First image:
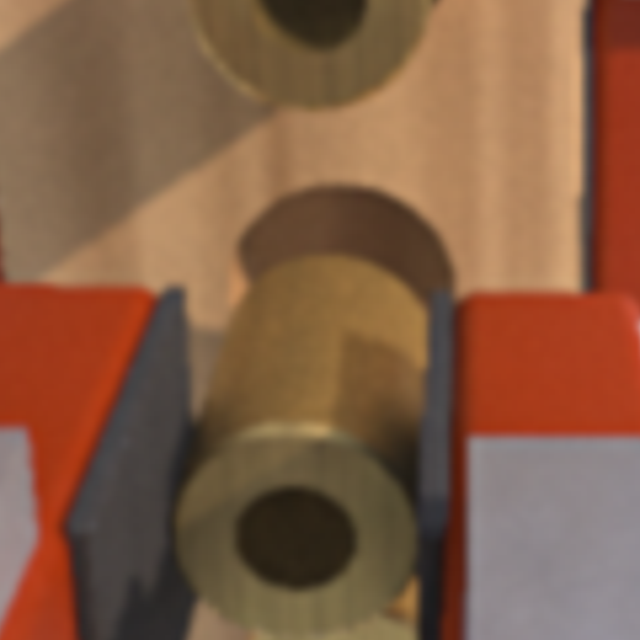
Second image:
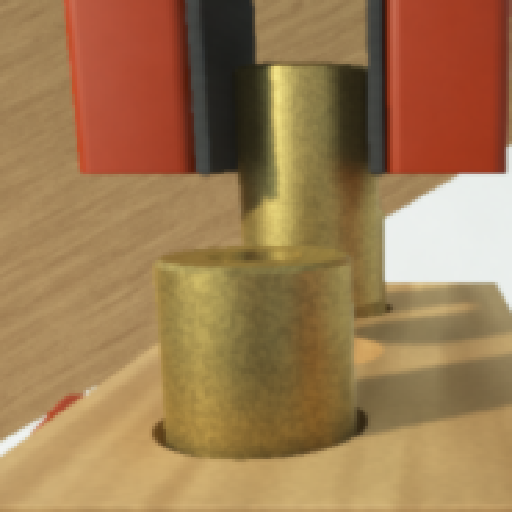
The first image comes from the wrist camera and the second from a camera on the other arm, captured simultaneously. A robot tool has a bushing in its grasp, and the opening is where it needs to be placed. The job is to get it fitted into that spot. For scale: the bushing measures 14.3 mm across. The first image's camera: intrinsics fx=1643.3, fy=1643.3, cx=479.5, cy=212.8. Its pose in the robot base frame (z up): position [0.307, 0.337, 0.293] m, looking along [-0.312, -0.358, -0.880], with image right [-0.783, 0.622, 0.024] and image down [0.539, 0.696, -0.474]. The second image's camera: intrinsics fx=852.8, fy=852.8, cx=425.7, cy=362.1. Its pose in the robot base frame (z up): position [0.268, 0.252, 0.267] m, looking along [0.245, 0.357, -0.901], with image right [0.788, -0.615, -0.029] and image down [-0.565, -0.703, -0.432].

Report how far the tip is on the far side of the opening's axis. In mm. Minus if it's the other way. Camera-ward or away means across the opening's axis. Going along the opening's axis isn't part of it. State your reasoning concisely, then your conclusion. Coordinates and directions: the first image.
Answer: The first image: tip at [329, 350], opening at [342, 289]
The second image: tip at [313, 298], opening at [306, 350]
Let g be the gap along the axis, d the offset away from the first image's camera, and s the offset to the right in the first image
s ≈ -0.2 mm
In the first image it looks 4.3 mm out along the axis: 0.43 g + 0.9 d = 4.3
In the second image it looks 5.5 mm out along the axis: 0.97 g + 0.21 d + 0.07 s = 5.5
Solving: g = 5.2 mm, d = 2.3 mm
=> +2.3
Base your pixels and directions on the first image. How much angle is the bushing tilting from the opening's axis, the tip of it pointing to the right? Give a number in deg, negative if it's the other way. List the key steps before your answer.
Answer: Tip at [329, 350]
20 mm back along its center line: [301, 509]
If it were straight, that would be at [301, 509]
The difference has a component of 0.0 px to the left
At about 17.46 px/mm, that's 0.0 / 17.46 = 0.0 mm
Its tail end leans asin(0.0 / 20) = 0° that way
=> 0
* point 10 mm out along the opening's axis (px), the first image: [331, 353]
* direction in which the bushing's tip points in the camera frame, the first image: [0.00, -0.38, 0.93]
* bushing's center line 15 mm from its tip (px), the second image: [308, 152]
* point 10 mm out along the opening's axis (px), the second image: [303, 255]
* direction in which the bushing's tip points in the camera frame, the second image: [0.00, 0.97, 0.24]
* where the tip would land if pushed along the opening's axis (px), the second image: [315, 346]
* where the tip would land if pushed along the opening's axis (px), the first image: [335, 317]
